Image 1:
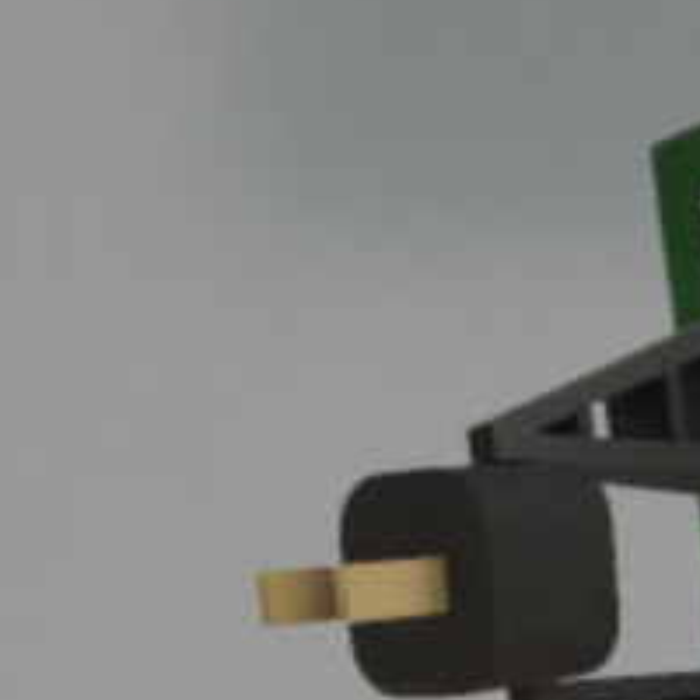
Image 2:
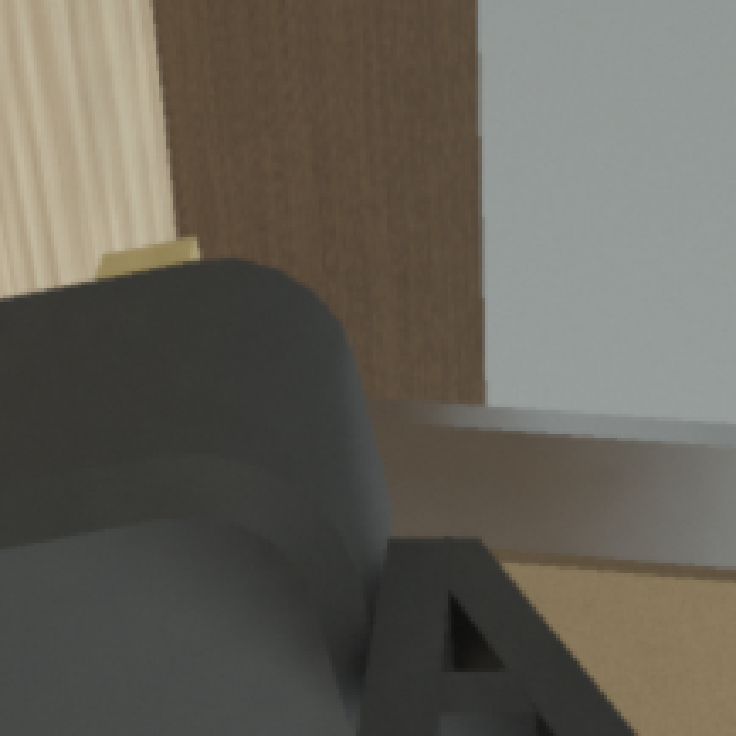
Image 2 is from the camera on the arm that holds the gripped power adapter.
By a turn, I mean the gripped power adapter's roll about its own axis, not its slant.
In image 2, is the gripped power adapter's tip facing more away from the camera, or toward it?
away
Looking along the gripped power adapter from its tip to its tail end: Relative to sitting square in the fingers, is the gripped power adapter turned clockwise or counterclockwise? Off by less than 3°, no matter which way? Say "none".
clockwise
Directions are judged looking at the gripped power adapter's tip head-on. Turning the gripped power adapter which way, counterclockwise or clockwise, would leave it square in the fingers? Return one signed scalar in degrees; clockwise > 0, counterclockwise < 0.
-8
